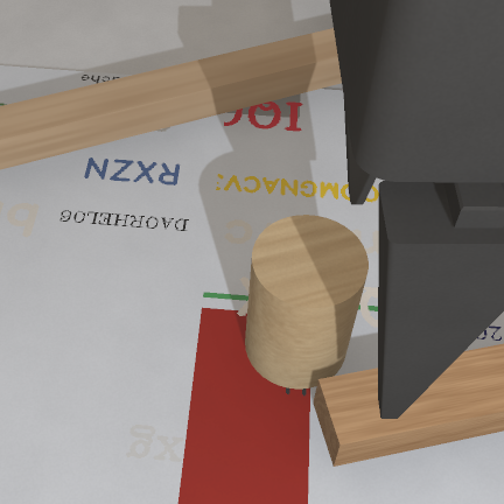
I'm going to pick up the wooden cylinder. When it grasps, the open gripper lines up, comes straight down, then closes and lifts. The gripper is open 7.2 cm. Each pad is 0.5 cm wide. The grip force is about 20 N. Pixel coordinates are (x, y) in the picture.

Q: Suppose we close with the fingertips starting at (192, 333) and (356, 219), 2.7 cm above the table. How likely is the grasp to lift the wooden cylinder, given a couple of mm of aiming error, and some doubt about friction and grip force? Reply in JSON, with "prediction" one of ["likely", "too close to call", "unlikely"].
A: {"prediction": "too close to call"}
